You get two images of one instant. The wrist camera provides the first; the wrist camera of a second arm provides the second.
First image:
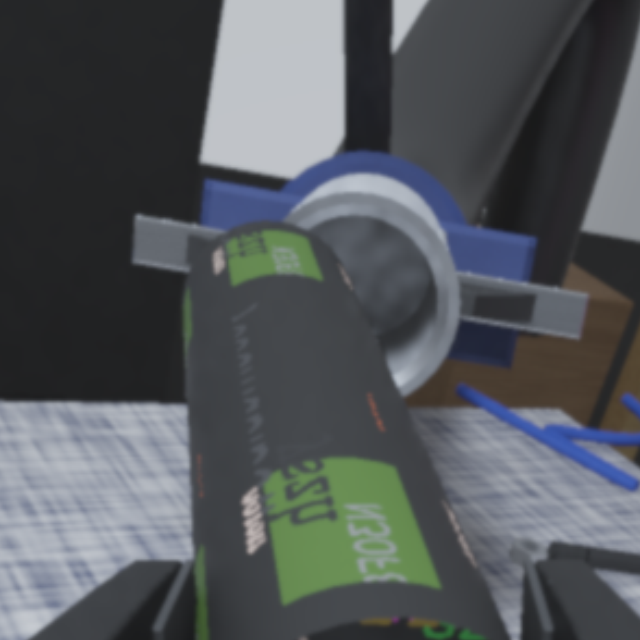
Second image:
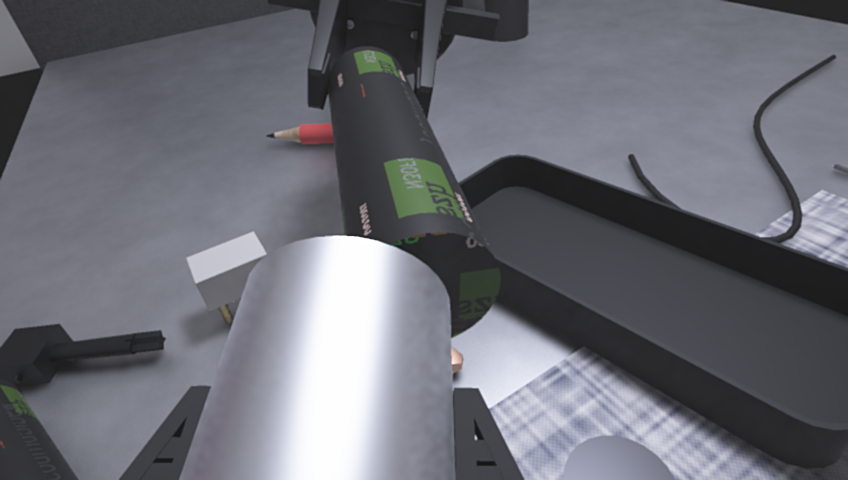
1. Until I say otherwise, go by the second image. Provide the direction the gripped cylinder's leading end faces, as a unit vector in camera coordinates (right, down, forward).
[0.19, 0.59, -0.79]

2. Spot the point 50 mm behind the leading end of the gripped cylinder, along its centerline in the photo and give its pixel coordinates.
(393, 177)

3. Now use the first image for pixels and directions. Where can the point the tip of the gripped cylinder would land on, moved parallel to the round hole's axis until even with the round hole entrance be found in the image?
(272, 302)

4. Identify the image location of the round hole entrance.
(355, 304)

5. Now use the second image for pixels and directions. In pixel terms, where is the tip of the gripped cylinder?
(428, 293)

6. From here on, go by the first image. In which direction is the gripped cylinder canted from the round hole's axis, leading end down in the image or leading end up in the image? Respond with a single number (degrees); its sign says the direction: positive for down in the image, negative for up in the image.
-9

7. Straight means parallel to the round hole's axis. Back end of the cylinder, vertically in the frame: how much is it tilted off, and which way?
9°, down

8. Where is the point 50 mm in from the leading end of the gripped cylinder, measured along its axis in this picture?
(295, 419)

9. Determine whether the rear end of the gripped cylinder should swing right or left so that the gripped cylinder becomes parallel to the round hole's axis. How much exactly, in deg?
left, 10°

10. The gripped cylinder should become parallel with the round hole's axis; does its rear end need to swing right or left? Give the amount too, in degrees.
left, 10°

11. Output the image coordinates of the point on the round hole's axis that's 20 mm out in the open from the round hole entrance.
(351, 322)

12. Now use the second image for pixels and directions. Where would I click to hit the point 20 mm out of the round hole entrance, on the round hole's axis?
(359, 238)

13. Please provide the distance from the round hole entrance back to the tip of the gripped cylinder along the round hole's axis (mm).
6 mm

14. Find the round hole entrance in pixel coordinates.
(349, 308)

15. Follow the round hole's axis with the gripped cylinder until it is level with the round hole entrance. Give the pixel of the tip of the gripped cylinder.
(427, 316)

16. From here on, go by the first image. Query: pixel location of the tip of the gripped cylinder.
(269, 307)
